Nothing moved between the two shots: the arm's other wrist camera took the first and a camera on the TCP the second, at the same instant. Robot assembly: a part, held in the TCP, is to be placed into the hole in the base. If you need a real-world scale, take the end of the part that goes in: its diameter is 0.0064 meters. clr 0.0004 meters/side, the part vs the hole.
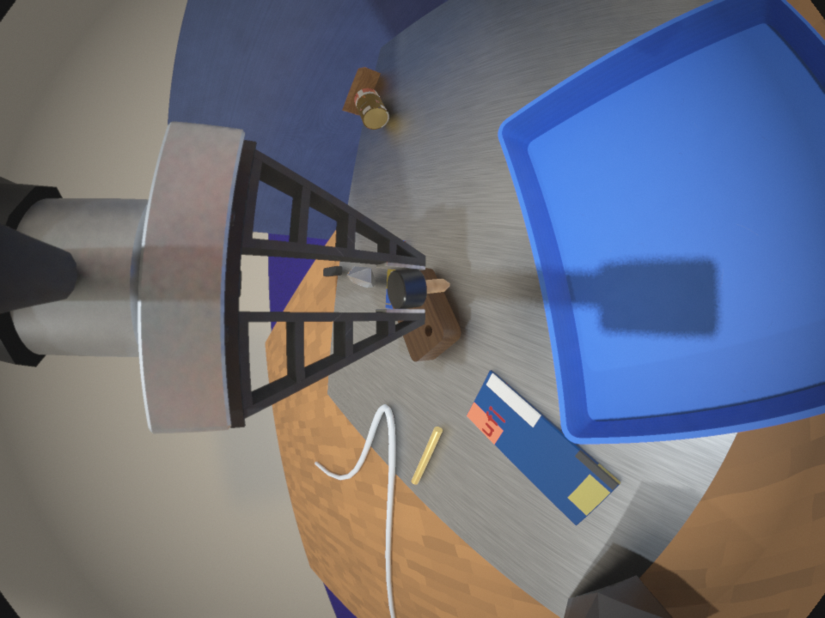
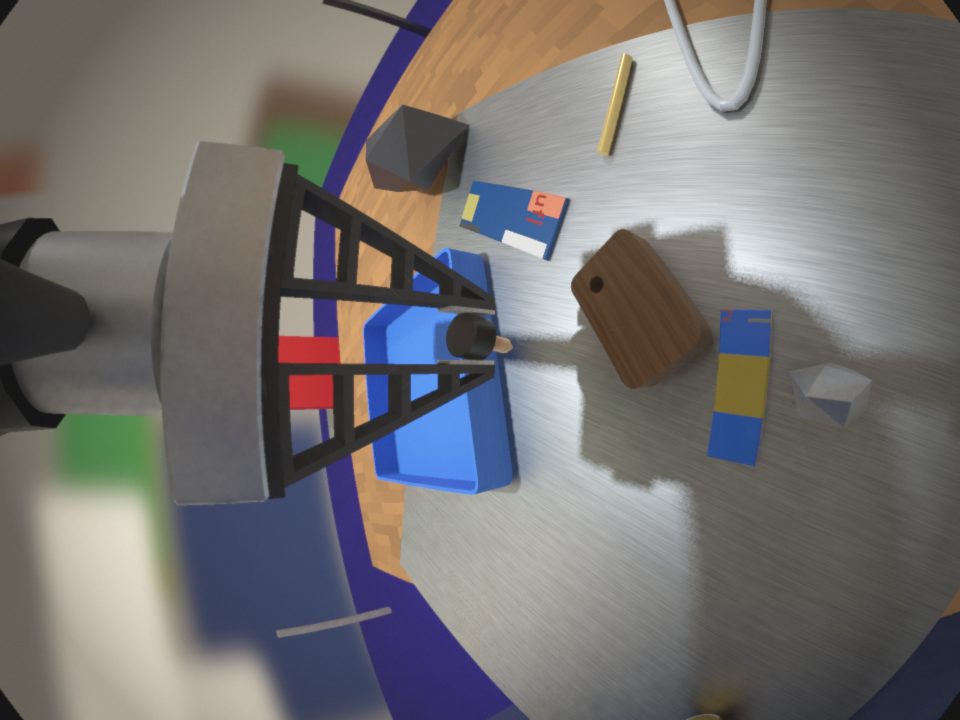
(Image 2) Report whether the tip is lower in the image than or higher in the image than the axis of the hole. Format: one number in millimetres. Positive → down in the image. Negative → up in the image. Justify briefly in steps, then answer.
Tip at (511,347), hole at (596,284)
Gap along the axis ≈ 16.0 mm
Pushed straight in, it lands at (536,348)
Its miss has a component of 71.6 px down in the image
Scale that way ≈ 2.27 px/mm
Offset = 71.6 / 2.27 = 31.5 mm
Answer: 31.5
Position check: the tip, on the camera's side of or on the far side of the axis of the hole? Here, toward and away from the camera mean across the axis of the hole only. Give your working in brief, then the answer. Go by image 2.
Image 2: tip at (511,347), hole at (596,284)
Image 1: tip at (449,284), hole at (428,330)
Let g be the gap along the axis, d the offset away from image 2's camera, and s the offset downward in image 2
s ≈ 31.5 mm
In image 2 it looks 28.6 mm out along the axis: 0.6 g + 0.79 d - 0.14 s = 28.6
In image 1 it looks -11.3 mm out along the axis: 0.77 g - 0.61 d - 0.17 s = -11.3
Solving: g = 15.8 mm, d = 29.7 mm
Answer: far side
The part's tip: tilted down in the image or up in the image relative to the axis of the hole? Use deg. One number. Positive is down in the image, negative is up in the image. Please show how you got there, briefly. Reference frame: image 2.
Tip at (511,347)
30 mm back along its center line: (459,334)
If it were straight, that would be at (453,345)
The difference has a component of 11.9 px up in the image
At about 2.56 px/mm, that's 11.9 / 2.56 = 4.6 mm
Its rear end leans asin(4.6 / 30) = 9° that way, so its tip points down in the image
Answer: 9
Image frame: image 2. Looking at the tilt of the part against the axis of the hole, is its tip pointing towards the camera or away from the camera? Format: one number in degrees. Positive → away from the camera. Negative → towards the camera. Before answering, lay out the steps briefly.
If it were straight, the part would be seen about 48° from end-on
It's seen about 42° from end-on
Its rear end leans 48 - 42 = 6° towards the camera, so its tip points away from the camera
Answer: 6
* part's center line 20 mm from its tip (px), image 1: (414,288)
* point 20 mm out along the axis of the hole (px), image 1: (401,331)
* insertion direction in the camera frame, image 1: [0.80, 0.01, 0.60]
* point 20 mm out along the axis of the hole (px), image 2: (565,276)
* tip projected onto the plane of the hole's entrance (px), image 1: (470,286)
